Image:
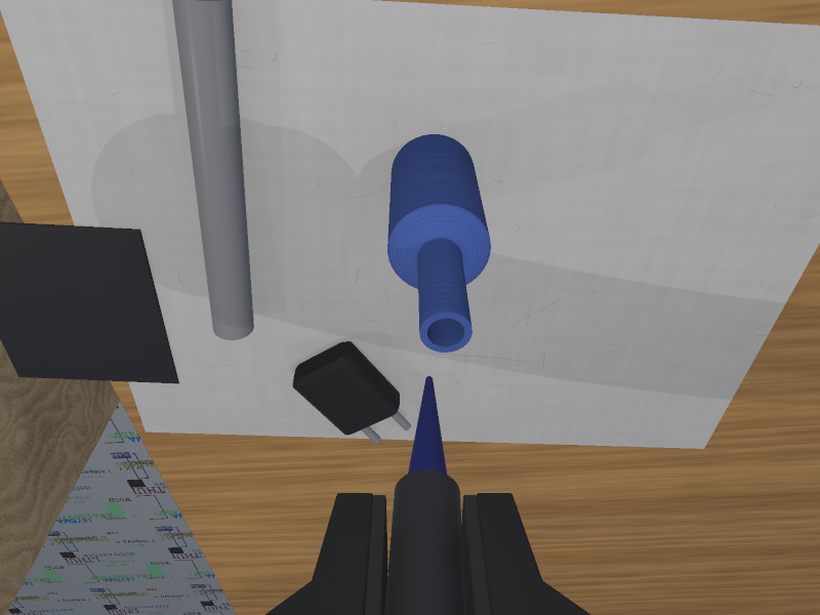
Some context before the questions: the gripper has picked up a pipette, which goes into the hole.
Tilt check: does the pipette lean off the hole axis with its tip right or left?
Right

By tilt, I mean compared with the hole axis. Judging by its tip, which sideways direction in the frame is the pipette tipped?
Right

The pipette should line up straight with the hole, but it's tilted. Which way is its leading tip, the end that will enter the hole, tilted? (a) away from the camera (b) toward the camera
a

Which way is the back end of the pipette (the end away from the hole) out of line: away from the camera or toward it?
Toward it

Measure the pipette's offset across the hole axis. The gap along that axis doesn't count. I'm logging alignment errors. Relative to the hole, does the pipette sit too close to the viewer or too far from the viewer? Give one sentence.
It sits too far from the viewer.

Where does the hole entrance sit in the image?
(445, 332)

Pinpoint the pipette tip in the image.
(429, 379)

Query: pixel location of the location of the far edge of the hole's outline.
(446, 346)

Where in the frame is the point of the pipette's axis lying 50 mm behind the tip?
(426, 558)

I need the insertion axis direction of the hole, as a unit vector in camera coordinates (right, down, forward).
[0.00, -0.61, 0.79]

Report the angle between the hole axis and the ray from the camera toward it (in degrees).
40°

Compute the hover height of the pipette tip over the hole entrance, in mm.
10.8 mm

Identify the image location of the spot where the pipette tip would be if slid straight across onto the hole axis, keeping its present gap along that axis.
(448, 361)

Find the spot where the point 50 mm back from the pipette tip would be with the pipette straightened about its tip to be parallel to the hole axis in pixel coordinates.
(437, 575)

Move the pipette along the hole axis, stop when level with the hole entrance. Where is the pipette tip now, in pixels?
(428, 350)
